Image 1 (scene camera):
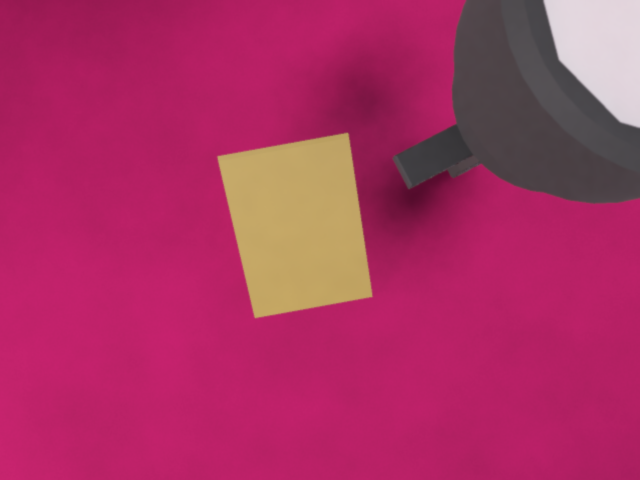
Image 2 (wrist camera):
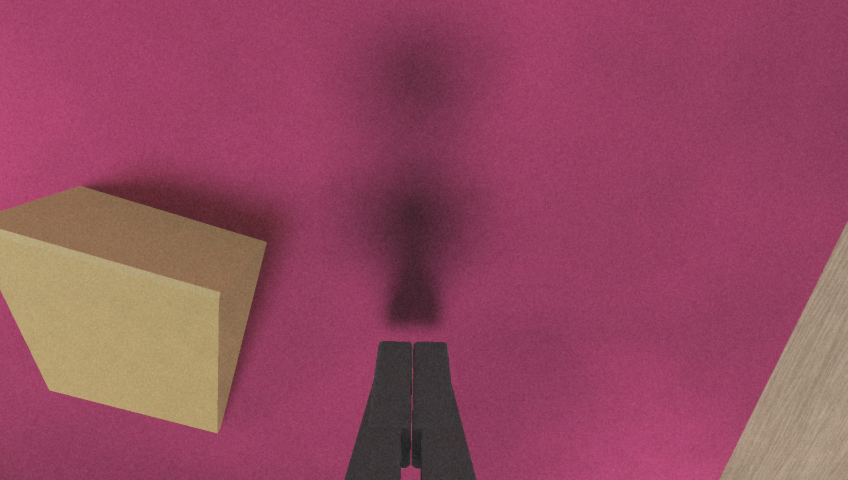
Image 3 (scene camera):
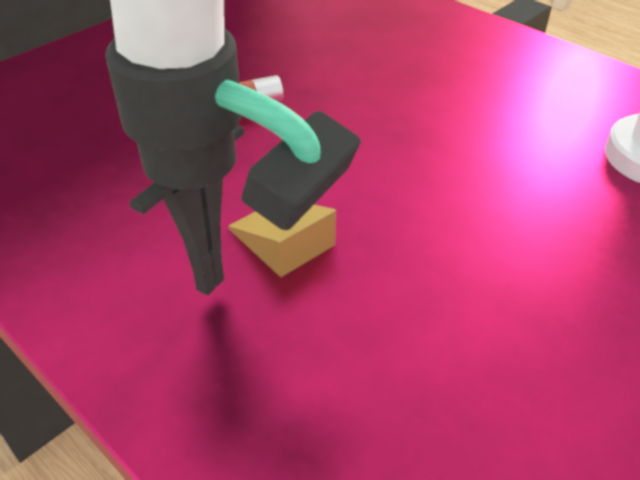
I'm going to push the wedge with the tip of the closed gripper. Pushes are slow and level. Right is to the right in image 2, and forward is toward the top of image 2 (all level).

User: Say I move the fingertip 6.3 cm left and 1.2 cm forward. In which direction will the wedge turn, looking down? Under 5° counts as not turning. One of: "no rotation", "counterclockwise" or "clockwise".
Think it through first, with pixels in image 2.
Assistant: The push goes from (412, 358) to (188, 322).
In image 2, it goes mostly left.
The center of mass is at (139, 307). Projected to the push's height, it's at (136, 310).
The push's line passes through the center of mass.
Pushing left, through the center of mass, slides it with almost no turn.
Answer: no rotation

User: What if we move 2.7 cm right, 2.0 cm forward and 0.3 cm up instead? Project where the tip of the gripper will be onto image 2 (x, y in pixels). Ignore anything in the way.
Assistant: (512, 299)
